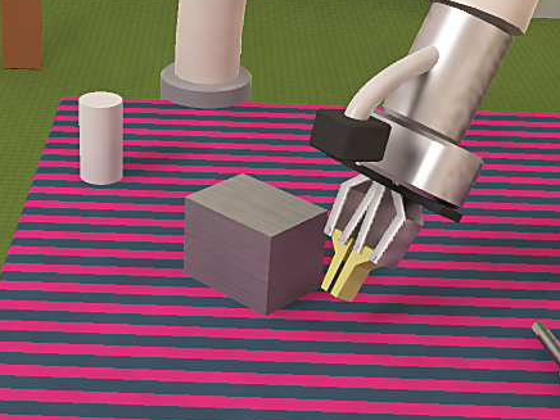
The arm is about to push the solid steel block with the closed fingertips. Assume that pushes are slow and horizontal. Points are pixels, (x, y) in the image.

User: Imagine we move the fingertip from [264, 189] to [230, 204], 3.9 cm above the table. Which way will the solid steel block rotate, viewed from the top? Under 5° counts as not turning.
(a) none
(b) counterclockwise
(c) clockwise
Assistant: b
